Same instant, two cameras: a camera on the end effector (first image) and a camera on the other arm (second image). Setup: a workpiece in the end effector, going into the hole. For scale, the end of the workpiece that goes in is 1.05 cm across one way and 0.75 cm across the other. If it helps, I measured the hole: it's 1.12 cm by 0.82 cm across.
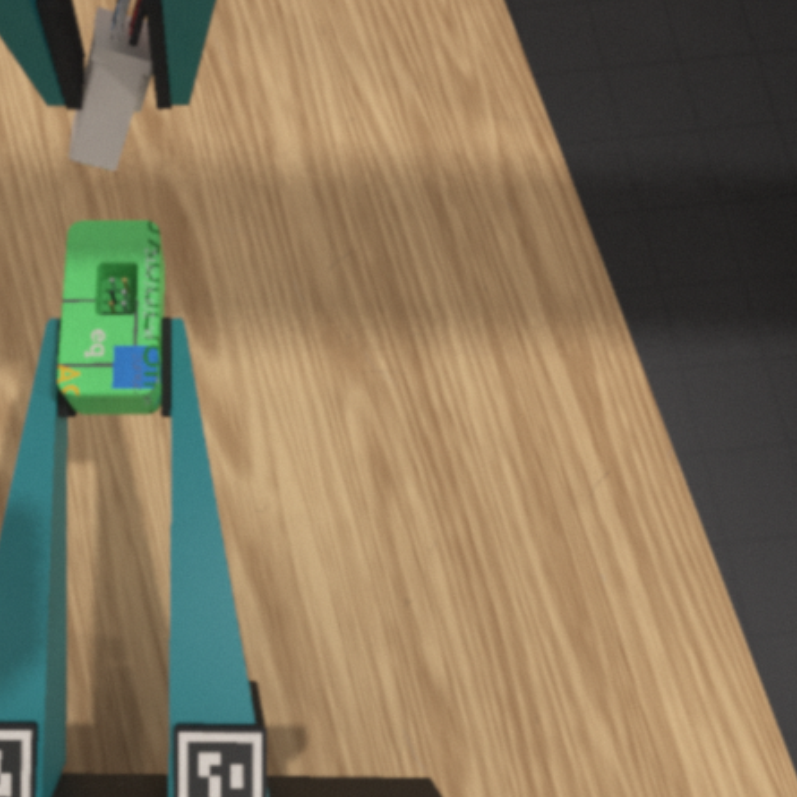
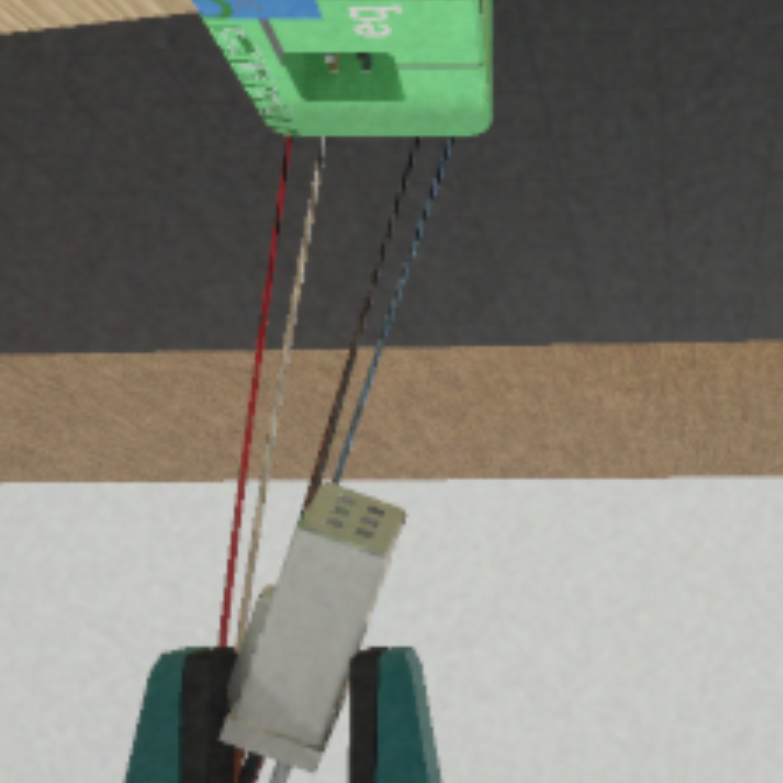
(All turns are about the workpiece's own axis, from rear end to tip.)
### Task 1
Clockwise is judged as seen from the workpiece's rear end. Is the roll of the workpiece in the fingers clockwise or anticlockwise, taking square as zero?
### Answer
anticlockwise

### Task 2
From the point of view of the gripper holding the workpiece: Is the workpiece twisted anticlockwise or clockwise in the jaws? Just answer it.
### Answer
anticlockwise

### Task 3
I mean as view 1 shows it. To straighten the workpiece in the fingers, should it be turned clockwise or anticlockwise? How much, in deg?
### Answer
clockwise, 4°

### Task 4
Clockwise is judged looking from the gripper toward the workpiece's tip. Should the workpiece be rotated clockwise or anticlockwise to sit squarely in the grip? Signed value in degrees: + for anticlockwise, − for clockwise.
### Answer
-4
